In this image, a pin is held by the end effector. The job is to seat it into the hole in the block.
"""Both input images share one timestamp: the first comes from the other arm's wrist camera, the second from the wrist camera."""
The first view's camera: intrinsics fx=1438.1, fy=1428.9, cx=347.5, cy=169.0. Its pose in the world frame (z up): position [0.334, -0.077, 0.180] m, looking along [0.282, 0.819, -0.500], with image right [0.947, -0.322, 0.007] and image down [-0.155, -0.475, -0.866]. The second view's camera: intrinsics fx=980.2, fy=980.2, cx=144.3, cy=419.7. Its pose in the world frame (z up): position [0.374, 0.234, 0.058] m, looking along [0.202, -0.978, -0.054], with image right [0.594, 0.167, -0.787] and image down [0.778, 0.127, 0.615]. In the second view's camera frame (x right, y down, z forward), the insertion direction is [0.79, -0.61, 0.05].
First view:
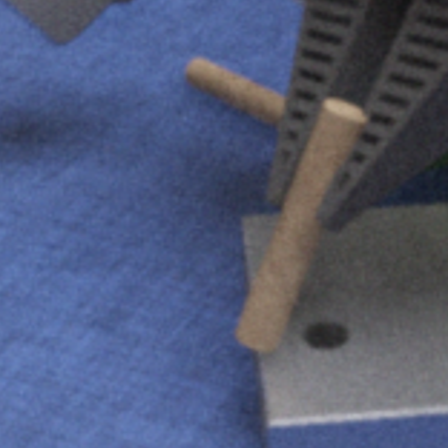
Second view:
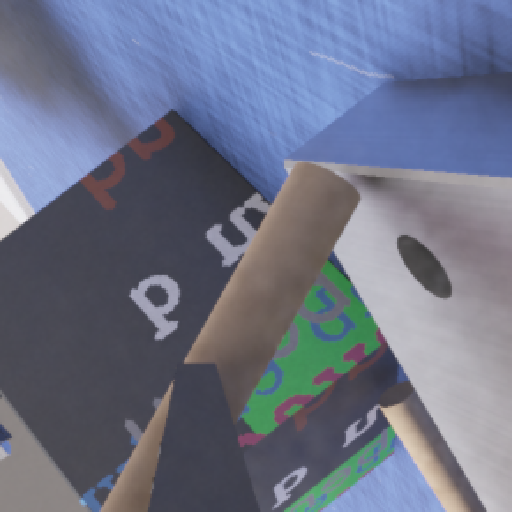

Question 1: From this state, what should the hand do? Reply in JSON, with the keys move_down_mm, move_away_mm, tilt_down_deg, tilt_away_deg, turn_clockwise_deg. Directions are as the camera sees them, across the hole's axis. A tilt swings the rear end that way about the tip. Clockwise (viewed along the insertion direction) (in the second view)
{"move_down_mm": 13.9, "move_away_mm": 1.4, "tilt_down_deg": -23, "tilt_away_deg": -1, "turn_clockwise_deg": 0}
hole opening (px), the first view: (325, 335)
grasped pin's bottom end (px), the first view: (255, 339)
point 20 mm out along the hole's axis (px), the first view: (325, 247)
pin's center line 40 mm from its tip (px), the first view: (331, 147)
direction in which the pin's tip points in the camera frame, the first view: [-0.35, 0.88, 0.31]
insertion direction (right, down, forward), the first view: [-0.01, 0.87, 0.50]
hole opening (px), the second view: (424, 267)
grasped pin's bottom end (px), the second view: (327, 183)
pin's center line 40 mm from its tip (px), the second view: (149, 501)
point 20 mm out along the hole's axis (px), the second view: (284, 376)
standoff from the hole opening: 3.3 mm
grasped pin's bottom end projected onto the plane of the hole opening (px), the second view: (350, 164)
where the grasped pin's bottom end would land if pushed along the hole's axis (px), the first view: (256, 353)
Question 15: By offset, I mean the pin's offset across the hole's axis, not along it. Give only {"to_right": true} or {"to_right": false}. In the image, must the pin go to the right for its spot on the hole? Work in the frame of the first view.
{"to_right": true}
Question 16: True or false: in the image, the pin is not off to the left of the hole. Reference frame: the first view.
False
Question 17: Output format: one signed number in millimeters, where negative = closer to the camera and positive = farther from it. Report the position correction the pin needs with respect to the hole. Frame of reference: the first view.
5.2
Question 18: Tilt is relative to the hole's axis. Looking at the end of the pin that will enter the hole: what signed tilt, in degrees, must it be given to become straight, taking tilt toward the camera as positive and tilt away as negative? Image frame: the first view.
-10°
